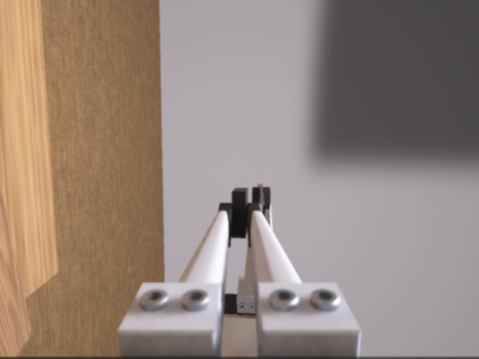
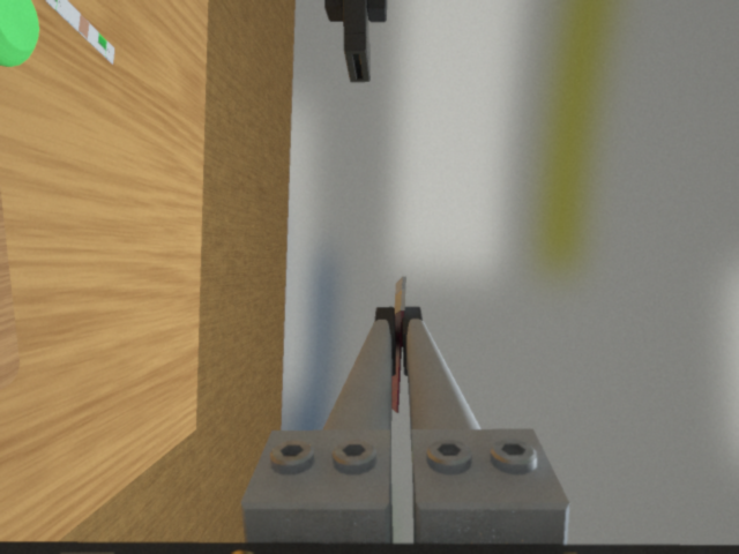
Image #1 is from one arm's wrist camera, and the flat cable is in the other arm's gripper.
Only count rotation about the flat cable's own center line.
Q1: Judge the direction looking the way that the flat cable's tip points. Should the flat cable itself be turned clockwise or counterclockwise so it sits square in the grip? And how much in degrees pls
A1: counterclockwise, 7.5°
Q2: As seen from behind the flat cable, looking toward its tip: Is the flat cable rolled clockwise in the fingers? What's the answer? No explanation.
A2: yes
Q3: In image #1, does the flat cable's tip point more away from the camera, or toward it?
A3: toward
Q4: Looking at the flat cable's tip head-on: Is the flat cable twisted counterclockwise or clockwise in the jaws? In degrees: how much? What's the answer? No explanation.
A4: counterclockwise, 7.5°
